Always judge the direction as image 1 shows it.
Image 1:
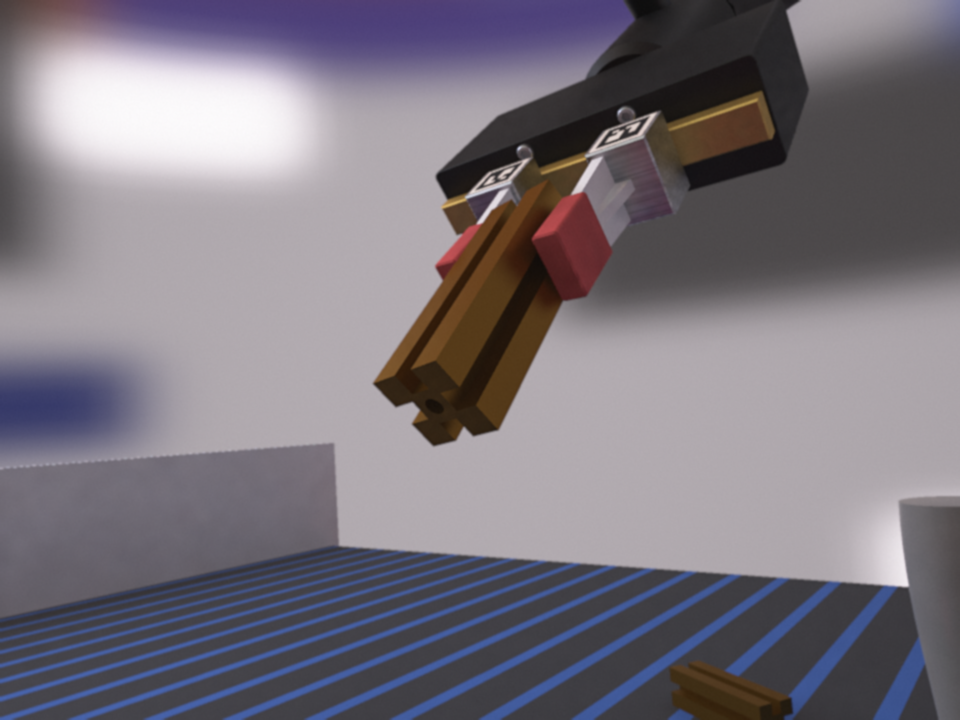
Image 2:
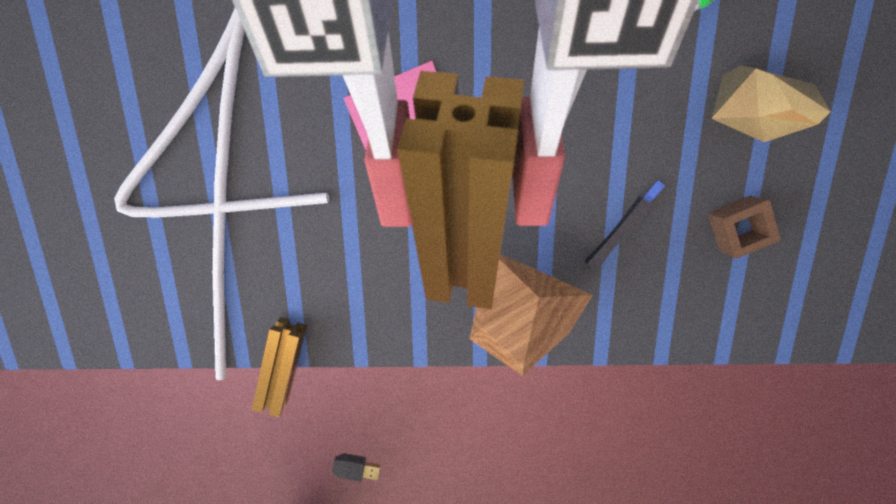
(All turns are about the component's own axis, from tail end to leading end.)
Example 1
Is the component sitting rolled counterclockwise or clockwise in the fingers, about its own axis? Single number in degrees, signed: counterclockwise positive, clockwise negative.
9
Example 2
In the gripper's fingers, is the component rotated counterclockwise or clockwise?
counterclockwise
